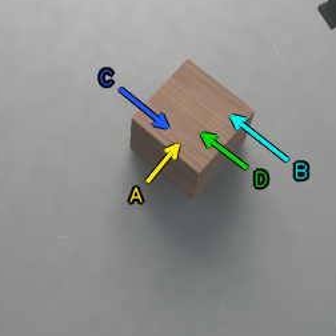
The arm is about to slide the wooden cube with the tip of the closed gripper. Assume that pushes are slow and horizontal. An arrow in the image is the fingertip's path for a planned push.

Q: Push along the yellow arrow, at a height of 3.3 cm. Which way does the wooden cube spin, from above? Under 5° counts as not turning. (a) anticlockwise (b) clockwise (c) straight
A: c

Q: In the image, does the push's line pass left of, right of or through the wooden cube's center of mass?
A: Through it

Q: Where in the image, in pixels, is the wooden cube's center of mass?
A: (190, 130)

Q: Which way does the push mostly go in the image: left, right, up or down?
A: up
